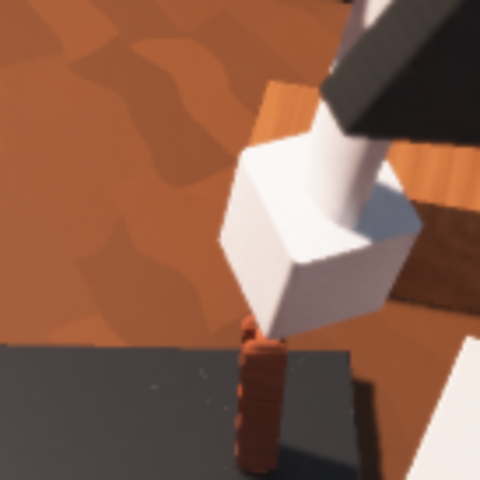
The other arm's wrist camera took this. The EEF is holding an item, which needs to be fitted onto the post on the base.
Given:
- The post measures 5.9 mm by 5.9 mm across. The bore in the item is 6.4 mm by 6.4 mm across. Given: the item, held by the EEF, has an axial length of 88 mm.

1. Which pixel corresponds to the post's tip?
(265, 330)
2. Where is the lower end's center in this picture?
(300, 272)
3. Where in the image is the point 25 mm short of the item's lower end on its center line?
(343, 152)
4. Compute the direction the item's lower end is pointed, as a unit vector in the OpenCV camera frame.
[-0.09, 0.55, 0.83]
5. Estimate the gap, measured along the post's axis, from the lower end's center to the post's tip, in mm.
11.9 mm
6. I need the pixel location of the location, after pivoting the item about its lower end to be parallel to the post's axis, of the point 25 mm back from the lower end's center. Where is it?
(315, 124)
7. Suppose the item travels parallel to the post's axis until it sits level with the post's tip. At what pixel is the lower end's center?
(293, 331)
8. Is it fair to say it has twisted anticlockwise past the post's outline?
Yes
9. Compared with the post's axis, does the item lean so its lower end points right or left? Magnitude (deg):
Left, 8°
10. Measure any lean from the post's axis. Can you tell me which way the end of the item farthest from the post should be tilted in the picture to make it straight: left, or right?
Left
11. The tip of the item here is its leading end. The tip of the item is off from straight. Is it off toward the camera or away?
away
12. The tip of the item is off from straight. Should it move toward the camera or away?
toward
